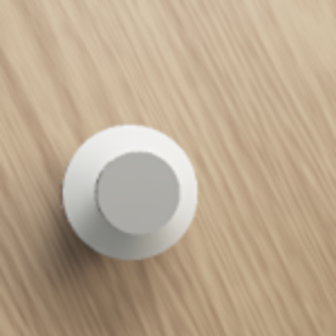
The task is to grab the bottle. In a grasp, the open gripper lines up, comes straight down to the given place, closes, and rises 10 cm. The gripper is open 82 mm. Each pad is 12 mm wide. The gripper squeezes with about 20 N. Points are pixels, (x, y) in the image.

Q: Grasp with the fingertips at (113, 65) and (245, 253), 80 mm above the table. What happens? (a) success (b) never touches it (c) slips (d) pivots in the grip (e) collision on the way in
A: c
